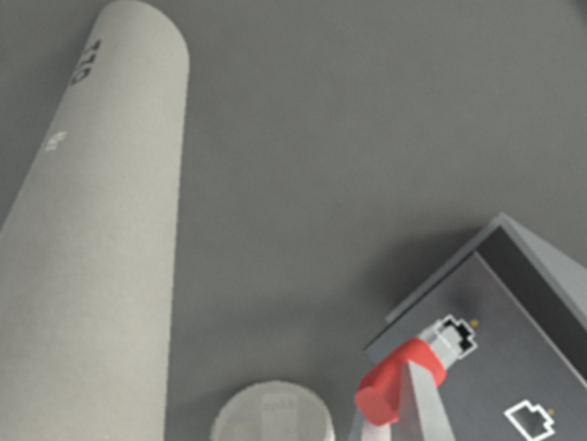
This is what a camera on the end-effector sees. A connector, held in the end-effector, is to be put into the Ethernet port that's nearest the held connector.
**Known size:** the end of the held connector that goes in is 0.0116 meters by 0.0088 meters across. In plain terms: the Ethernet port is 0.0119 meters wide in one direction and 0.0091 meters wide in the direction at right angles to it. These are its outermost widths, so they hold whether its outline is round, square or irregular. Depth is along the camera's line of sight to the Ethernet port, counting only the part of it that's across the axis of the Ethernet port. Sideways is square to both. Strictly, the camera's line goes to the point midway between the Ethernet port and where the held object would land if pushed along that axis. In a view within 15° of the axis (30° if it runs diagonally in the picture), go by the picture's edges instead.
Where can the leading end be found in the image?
x=443, y=340
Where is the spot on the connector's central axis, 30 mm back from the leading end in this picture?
x=391, y=390
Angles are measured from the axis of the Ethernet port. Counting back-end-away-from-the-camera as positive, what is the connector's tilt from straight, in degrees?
3.5 degrees
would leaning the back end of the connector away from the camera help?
no
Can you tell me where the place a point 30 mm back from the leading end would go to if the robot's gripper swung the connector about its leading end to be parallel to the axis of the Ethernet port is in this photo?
x=402, y=392
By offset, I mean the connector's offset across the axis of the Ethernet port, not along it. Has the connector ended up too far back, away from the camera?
No
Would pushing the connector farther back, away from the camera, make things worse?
No
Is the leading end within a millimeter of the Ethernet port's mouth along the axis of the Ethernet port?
No
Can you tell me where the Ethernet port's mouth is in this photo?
x=454, y=337
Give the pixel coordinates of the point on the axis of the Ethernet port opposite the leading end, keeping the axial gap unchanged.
x=444, y=351
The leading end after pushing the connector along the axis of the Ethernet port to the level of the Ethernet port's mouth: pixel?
x=454, y=326
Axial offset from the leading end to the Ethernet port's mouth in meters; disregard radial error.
0.010 m
